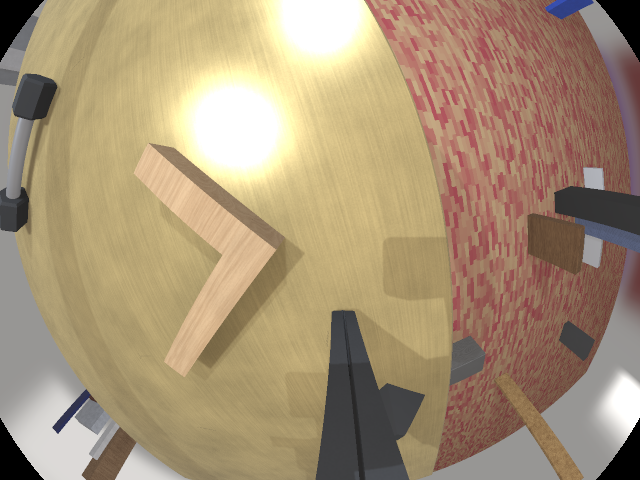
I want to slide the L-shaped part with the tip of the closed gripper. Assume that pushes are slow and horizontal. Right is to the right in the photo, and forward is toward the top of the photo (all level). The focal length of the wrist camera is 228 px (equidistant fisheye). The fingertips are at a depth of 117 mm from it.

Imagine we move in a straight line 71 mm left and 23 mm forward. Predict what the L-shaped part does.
It slides along with almost no turn.

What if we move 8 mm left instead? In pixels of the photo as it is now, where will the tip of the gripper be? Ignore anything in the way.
(327, 313)

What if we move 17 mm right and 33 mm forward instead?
(379, 254)

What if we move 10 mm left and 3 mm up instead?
(323, 316)
